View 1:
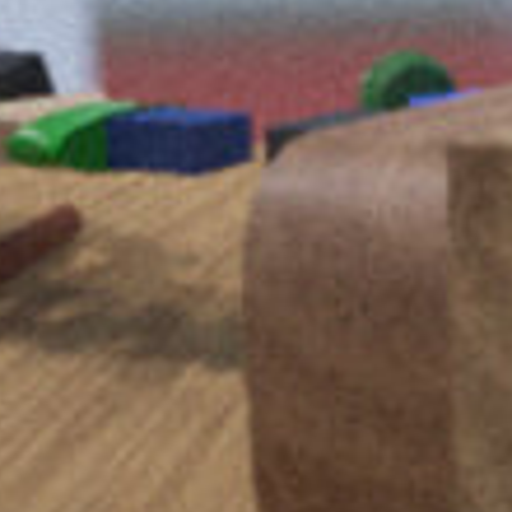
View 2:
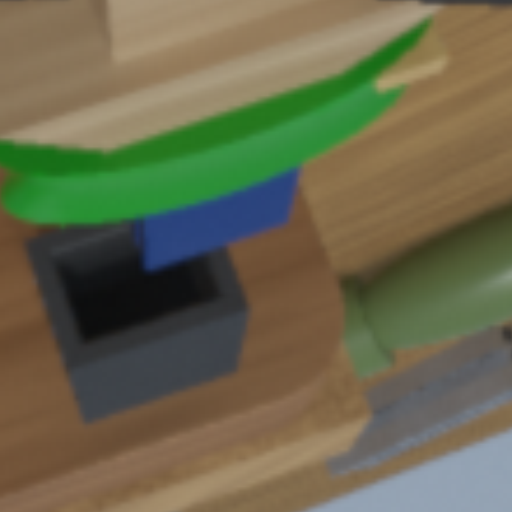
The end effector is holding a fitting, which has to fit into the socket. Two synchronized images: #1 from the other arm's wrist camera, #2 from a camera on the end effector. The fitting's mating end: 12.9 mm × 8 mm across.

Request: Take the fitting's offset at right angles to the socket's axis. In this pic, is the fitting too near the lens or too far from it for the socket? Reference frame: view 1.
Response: Too far
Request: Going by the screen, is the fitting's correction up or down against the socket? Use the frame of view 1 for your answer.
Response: The correction is down on the screen.
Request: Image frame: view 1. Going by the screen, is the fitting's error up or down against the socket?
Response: The error is up on the screen.
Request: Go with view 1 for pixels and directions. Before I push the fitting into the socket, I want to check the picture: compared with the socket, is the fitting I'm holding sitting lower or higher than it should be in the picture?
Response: higher
